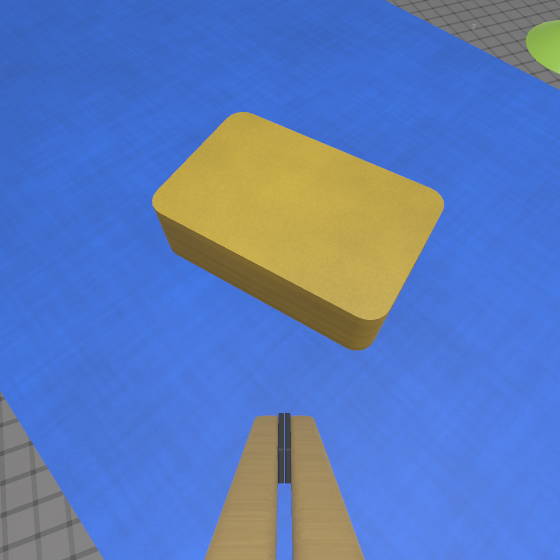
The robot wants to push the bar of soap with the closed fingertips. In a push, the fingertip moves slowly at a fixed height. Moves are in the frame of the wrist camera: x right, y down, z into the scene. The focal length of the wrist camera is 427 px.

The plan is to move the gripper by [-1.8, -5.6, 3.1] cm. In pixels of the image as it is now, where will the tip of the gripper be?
[230, 237]

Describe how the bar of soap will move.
It slides, and turns clockwise by about 20° (seen from above).
